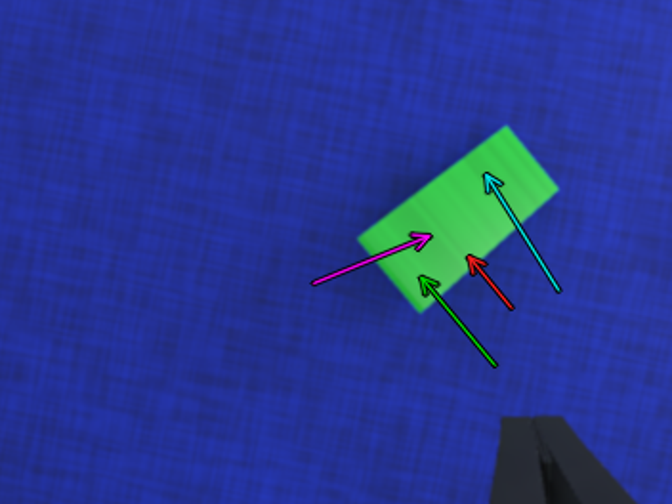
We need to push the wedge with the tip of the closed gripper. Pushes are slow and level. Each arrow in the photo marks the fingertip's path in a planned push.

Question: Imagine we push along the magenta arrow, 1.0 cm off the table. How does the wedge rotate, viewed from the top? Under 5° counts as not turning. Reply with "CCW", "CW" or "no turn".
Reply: no turn

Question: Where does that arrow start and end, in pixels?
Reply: From [313, 283] to [428, 236]
